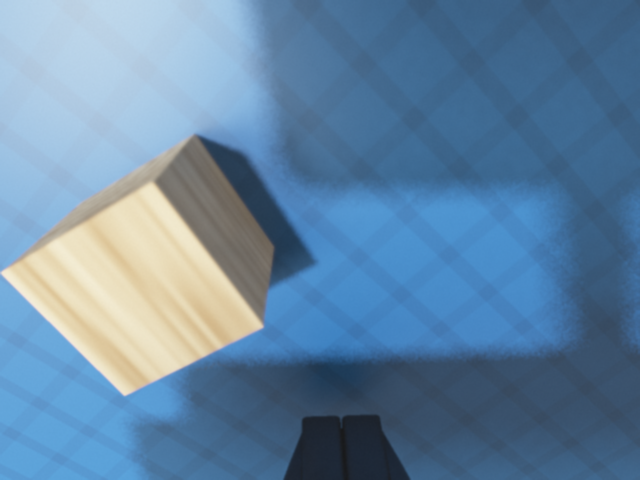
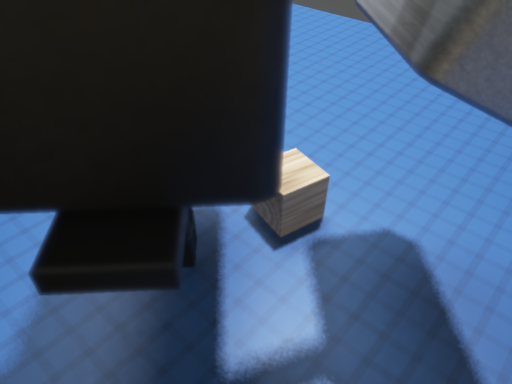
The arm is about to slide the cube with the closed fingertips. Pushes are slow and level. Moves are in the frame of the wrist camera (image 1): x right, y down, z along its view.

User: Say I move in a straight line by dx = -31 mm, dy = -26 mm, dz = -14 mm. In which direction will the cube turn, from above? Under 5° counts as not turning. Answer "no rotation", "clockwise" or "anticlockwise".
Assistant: clockwise

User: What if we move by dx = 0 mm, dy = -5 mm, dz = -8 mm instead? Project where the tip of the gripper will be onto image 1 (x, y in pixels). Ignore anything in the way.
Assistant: (342, 418)
